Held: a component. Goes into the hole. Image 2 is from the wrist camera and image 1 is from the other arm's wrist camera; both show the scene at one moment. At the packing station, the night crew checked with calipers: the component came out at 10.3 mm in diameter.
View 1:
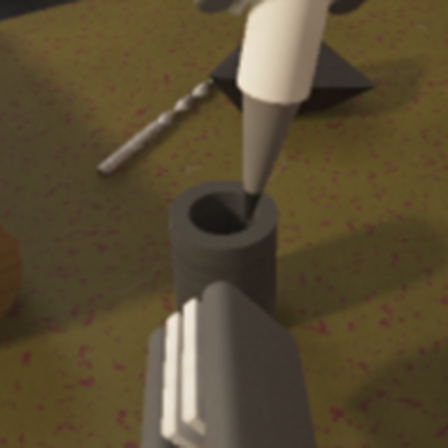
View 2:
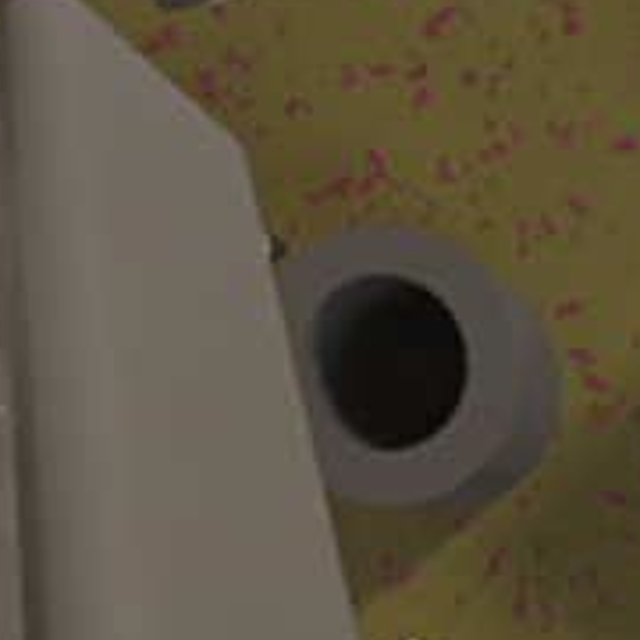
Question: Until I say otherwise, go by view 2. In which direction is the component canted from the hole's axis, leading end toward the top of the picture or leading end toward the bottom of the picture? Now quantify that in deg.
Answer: 6° up

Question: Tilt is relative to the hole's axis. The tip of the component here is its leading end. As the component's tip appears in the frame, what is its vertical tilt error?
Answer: Tip tilted up

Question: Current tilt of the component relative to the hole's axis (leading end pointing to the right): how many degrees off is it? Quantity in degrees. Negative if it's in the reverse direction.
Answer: 8

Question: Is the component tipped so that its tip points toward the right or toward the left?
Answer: Its tip points toward the right.

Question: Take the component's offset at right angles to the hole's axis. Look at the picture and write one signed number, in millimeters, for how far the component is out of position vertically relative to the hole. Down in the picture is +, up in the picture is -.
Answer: -7 mm

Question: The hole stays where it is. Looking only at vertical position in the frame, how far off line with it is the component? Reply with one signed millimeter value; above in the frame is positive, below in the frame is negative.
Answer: +7 mm

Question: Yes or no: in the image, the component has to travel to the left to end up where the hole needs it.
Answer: No

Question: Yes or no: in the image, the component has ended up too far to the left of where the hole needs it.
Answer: Yes
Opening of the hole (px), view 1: (223, 212)
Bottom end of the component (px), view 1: (248, 218)
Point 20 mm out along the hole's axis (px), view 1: (220, 111)
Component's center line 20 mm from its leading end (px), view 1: (269, 106)
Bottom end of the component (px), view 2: (281, 248)
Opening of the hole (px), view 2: (383, 361)
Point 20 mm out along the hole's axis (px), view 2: (316, 339)
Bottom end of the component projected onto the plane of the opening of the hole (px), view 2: (300, 257)
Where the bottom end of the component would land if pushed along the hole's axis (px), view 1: (248, 244)
